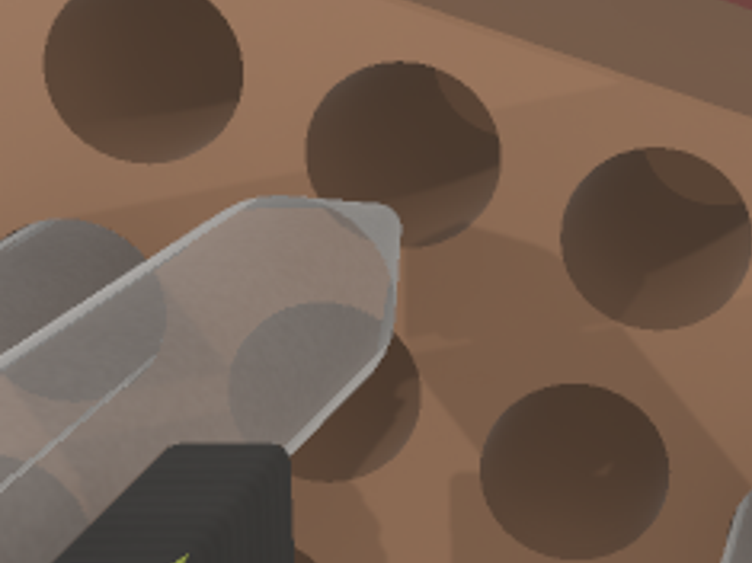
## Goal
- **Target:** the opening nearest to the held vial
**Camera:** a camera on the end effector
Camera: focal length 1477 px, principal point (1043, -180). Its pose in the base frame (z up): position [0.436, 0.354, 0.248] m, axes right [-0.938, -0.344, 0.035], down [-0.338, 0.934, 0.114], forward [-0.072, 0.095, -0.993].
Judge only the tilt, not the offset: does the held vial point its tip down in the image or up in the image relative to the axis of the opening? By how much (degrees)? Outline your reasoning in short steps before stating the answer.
Tip at (376, 227)
50 mm back along its center line: (67, 481)
If it were straight, that would be at (97, 488)
The difference has a component of 7.2 px up in the image
At about 12.75 px/mm, that's 7.2 / 12.75 = 0.6 mm
Its back end leans asin(0.6 / 50) = 1° that way, so its tip points down in the image
Final answer: down, 1 degree

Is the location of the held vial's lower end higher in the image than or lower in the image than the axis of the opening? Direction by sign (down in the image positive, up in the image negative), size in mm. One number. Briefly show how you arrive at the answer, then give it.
Tip at (376, 227), opening at (403, 155)
Gap along the axis ≈ 6.6 mm
Pushed straight in, it lands at (401, 204)
Its miss has a component of 48.8 px down in the image
Scale that way ≈ 8.63 px/mm
Offset = 48.8 / 8.63 = 5.7 mm
Final answer: 5.7

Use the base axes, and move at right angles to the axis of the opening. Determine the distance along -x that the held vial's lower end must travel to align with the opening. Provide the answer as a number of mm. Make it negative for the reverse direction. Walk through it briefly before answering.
Move right ≈ 0.5 mm, along [-0.94, -0.34, 0.00]
Move down in the image ≈ -5.7 mm, along [-0.34, 0.94, 0.00]
x: 0.5 × -0.94 + -5.7 × -0.34 = 1.5 mm
Final answer: -1.5

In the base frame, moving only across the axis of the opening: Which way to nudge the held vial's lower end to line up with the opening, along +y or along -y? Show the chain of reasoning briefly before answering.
Move right ≈ 0.5 mm, along [-0.94, -0.34, 0.00]
Move down in the image ≈ -5.7 mm, along [-0.34, 0.94, 0.00]
y: 0.5 × -0.34 + -5.7 × 0.94 = -5.5 mm
Final answer: -y

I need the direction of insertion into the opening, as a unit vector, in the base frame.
[0.00, 0.00, -1.00]

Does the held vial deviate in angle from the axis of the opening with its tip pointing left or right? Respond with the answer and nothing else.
right

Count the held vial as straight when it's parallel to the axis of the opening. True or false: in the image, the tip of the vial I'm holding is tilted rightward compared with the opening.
True

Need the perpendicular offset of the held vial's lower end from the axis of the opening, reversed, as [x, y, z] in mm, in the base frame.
[1.5, -5.5, 0.0]

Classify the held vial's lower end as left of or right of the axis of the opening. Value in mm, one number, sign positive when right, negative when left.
-0.5

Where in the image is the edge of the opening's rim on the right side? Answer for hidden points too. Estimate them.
(501, 154)

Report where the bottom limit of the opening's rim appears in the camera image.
(408, 248)

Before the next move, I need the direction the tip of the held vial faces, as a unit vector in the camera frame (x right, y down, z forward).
[0.01, -0.10, 0.99]

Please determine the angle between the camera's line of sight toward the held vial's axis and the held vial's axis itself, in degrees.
32 degrees
